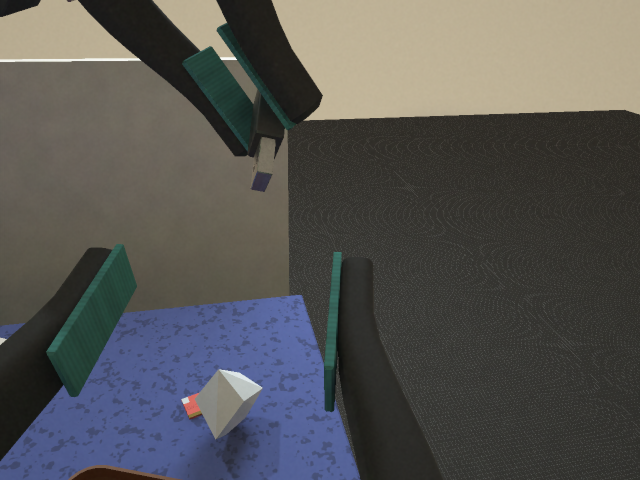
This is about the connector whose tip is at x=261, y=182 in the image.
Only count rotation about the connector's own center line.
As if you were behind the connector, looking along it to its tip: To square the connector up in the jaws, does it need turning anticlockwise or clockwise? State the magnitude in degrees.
28 deg anticlockwise
